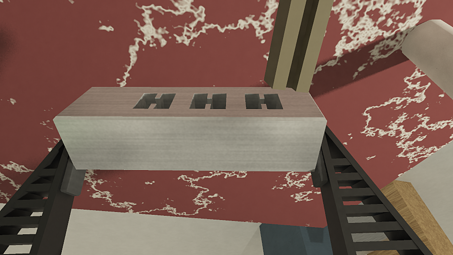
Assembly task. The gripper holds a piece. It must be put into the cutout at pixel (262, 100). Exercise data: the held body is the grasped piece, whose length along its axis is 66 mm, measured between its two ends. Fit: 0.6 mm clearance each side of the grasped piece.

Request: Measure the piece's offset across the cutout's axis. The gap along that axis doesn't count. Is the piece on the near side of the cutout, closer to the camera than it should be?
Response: Yes

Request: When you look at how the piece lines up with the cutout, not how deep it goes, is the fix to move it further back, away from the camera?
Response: Yes

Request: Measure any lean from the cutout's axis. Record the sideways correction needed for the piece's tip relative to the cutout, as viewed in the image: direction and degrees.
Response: Right, 6°

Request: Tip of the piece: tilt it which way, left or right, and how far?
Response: 6° to the right

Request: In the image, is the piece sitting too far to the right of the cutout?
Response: Yes

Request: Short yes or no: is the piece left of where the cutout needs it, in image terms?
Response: No

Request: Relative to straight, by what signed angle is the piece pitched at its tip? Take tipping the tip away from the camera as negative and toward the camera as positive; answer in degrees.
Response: +10°

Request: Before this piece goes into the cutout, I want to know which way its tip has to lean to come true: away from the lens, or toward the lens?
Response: Away from the lens
